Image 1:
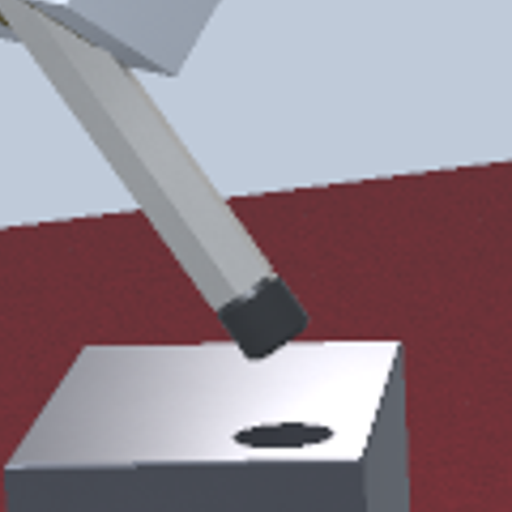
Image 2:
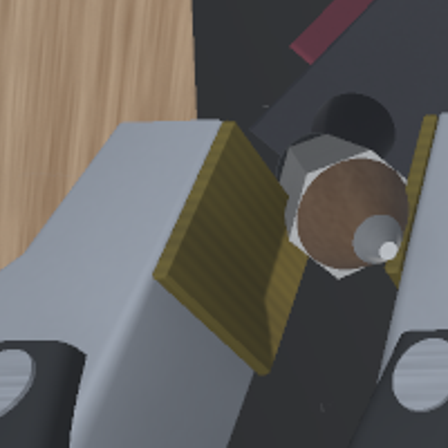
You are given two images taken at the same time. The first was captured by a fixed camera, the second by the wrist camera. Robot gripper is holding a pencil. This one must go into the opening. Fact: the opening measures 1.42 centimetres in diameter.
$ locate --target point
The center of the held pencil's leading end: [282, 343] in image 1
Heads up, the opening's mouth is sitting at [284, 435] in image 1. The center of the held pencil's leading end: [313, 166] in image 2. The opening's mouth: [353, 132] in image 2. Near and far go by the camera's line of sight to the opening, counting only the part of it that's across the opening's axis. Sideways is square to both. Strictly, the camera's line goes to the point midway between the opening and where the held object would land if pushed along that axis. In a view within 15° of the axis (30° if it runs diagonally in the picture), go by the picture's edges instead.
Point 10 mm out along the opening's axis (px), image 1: [280, 365]
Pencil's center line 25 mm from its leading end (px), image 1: [175, 194]
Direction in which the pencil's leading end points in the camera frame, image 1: [0.55, 0.81, 0.22]
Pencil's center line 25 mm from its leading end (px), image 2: [323, 177]
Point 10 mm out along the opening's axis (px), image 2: [330, 159]
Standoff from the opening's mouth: 13 mm
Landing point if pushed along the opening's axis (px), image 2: [345, 129]
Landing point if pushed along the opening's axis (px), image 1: [287, 437]
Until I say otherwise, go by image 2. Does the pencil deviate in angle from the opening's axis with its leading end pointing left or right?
Left
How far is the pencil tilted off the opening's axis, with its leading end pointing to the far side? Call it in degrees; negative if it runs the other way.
33
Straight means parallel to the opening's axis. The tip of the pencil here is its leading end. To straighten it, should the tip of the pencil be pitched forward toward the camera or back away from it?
The tip should be pitched forward toward the camera.
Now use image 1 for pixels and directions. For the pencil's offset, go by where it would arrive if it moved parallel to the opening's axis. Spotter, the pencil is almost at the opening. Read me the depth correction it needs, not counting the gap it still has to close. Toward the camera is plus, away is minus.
-1 mm
